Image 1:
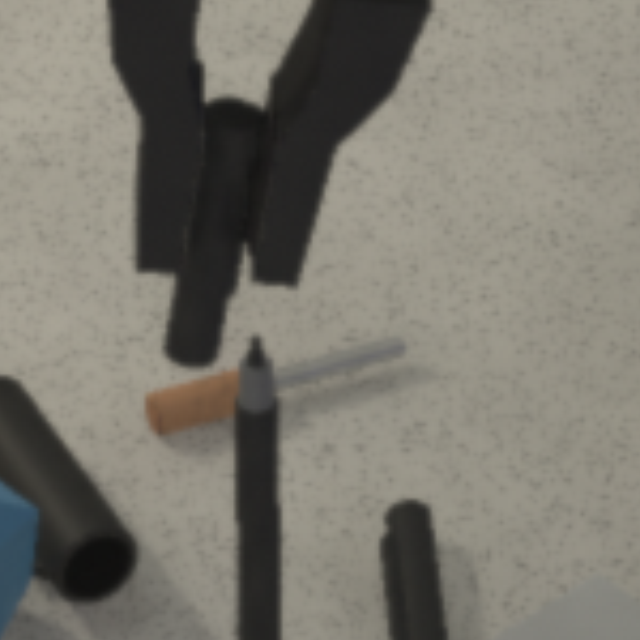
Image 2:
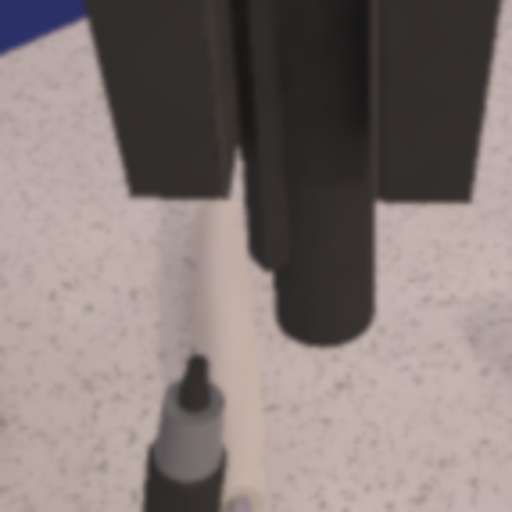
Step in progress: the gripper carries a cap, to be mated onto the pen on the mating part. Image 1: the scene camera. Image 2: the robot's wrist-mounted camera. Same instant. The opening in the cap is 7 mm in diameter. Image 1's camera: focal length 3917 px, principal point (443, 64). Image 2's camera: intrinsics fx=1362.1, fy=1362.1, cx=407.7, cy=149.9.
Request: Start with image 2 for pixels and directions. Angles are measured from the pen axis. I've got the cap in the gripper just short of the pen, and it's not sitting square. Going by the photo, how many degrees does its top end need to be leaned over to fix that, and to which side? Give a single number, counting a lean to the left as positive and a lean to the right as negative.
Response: -9°
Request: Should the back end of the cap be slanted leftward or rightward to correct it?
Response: It should be slanted rightward.
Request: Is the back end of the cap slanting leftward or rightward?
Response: It slants leftward.
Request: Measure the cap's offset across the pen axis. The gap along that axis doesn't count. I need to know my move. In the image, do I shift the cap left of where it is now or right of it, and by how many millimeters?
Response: Left of it, 10.7 mm
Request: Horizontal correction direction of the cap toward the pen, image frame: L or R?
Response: L
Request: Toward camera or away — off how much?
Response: 6.2 mm away from the camera.
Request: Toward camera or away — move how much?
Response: 6.2 mm toward the camera.
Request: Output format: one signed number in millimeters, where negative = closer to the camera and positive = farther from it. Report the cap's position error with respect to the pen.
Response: 6.2
